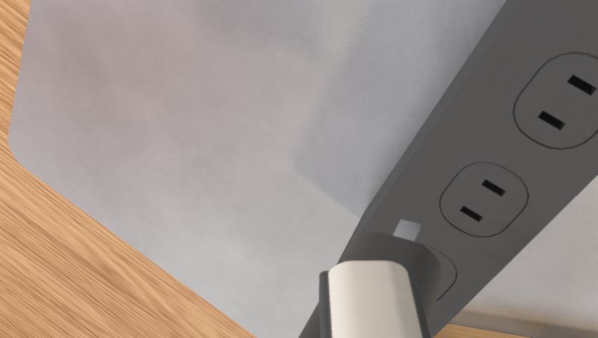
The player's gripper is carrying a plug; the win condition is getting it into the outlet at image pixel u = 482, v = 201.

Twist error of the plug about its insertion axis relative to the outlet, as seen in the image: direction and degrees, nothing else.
counterclockwise 23°
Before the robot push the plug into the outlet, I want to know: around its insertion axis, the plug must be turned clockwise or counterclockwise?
Clockwise
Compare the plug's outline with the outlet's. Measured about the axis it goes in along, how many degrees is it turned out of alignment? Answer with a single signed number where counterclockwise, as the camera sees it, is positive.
+23 degrees
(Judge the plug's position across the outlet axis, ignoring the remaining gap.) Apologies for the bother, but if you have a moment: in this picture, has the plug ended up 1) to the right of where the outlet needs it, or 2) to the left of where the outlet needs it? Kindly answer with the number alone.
2
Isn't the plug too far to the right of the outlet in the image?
No
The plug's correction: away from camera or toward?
Toward the camera.
